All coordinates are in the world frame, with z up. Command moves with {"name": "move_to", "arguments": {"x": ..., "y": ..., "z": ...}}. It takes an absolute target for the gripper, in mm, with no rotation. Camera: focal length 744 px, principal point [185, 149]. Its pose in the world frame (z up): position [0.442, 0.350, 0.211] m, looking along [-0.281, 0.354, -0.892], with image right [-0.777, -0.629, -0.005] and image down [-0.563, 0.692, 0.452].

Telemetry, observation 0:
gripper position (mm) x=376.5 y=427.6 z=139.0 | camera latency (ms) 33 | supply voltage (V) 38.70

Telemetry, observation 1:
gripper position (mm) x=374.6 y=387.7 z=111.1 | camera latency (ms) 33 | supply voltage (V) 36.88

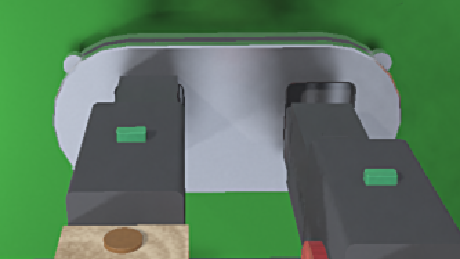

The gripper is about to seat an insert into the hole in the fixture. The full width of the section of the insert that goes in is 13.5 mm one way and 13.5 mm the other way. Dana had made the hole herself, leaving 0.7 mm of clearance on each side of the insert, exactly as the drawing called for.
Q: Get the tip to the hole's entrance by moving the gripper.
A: {"name": "move_to", "arguments": {"x": 375.9, "y": 384.2, "z": 109.1}}
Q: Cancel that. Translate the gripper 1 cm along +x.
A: {"name": "move_to", "arguments": {"x": 384.6, "y": 387.7, "z": 111.1}}
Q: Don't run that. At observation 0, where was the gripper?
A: x=376.5 y=427.6 z=139.0
